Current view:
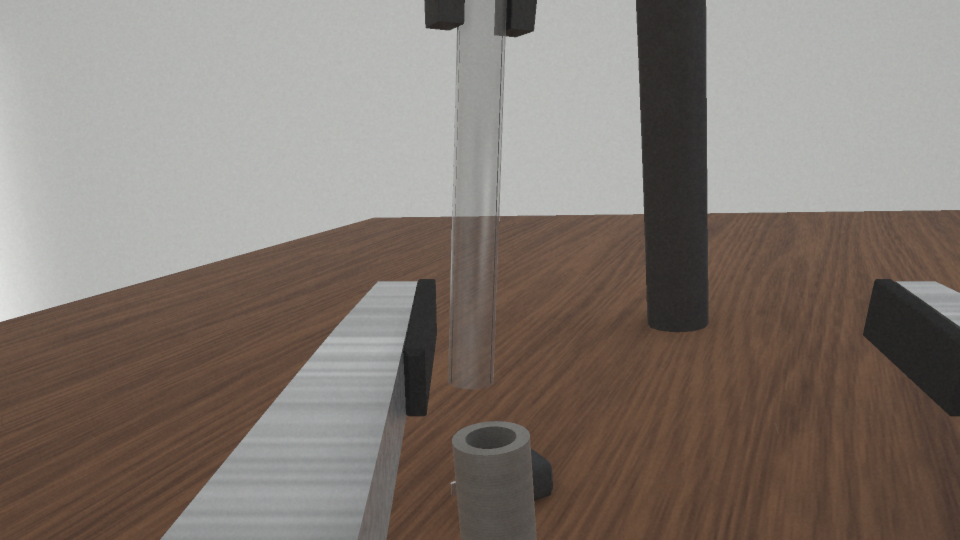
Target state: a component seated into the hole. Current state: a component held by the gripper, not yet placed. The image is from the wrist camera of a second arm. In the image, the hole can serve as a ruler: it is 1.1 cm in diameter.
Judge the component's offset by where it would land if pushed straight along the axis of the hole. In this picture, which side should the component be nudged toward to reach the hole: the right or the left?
It should be nudged toward the right.

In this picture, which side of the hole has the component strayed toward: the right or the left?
It has strayed toward the left.

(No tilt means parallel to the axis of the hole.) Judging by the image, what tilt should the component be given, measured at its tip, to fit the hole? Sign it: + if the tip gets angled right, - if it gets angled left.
6.2°

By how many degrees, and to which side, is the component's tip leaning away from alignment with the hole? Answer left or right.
6.2 degrees, left

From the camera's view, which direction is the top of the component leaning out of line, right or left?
Right

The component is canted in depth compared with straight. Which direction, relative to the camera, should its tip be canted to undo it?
Away from the camera

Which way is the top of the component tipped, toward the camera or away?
away

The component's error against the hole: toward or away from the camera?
Away
